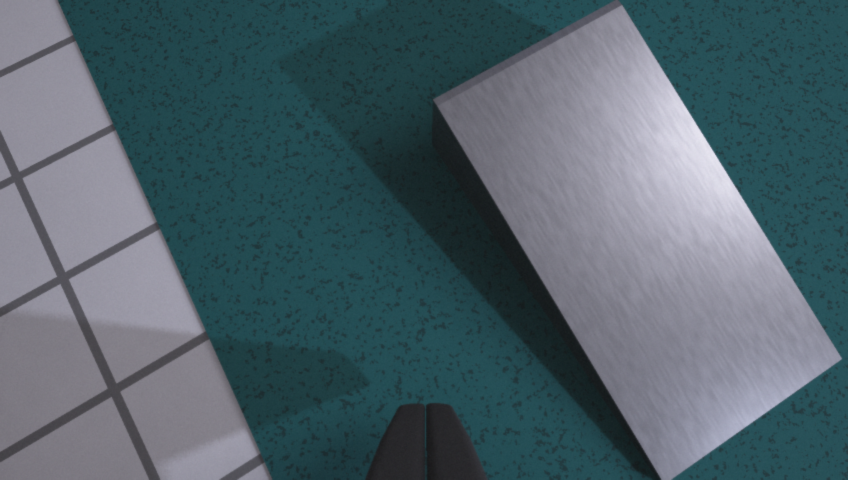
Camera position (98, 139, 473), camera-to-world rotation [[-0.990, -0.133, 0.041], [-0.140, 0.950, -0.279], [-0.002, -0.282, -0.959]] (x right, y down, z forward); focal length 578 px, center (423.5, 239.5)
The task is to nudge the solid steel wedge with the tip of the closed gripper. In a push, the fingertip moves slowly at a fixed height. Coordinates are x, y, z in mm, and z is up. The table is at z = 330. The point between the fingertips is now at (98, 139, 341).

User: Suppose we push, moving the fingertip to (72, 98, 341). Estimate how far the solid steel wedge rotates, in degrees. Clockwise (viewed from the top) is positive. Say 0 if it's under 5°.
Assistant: 0

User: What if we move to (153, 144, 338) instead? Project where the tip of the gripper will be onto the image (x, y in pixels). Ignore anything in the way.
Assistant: (181, 399)
